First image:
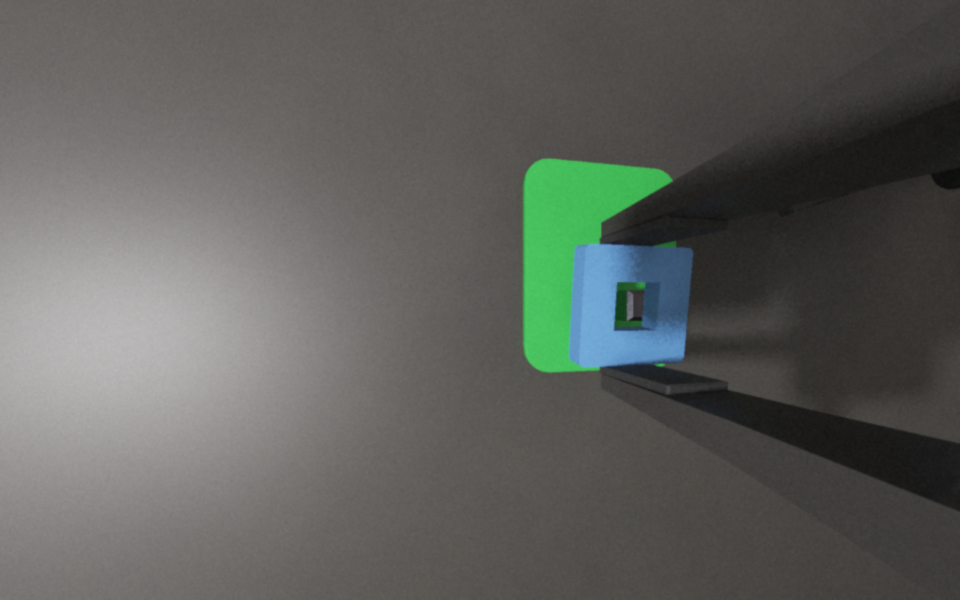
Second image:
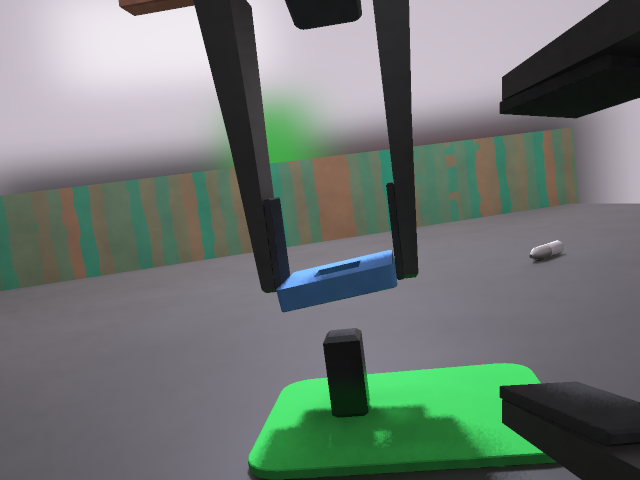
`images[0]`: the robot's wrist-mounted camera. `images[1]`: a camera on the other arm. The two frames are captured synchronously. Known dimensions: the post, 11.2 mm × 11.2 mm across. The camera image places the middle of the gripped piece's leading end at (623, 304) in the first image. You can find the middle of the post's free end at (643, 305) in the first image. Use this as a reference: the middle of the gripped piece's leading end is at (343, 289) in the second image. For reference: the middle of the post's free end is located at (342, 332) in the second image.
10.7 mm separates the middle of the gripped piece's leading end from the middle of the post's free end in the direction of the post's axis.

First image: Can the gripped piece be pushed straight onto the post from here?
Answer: No. Tilt the gripped piece's back end 7° toward the top of the picture, pivoting on its leading end. Move the gripped piece 15 mm further from the camera. Then push it straight on.
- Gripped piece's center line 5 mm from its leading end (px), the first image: (632, 305)
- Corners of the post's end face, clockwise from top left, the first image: (633, 294), (653, 294), (653, 316), (633, 316)
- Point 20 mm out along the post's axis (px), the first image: (684, 305)
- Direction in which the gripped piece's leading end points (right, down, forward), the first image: [-0.23, -0.12, 0.97]
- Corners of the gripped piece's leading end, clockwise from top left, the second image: (298, 290), (396, 268), (397, 287), (280, 313)
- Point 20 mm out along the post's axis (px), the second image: (334, 269)
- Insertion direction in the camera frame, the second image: [0.13, 0.99, 0.11]
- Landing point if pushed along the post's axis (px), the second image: (347, 320)
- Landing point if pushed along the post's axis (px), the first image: (605, 304)
